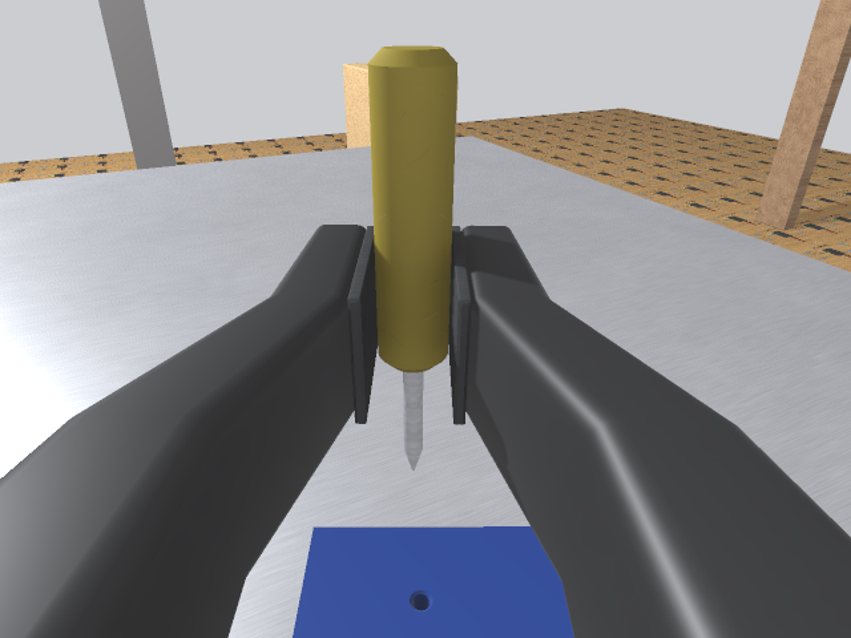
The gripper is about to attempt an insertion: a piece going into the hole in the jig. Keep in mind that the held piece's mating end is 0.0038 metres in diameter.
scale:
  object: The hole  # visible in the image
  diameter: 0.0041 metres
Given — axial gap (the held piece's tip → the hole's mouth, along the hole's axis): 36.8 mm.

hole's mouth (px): x=421, y=600
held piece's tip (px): x=413, y=469
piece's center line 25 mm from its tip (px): x=413, y=368
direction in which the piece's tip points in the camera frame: [0.00, 0.88, 0.47]
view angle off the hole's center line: 35°
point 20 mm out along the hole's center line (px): x=421, y=540
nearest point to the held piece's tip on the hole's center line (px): x=422, y=482
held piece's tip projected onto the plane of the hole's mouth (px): x=413, y=586
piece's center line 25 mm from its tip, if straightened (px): x=413, y=368

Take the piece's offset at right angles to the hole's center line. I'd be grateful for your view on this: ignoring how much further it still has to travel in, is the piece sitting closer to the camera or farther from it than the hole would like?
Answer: farther

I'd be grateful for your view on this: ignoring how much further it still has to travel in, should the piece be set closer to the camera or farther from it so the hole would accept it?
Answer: closer
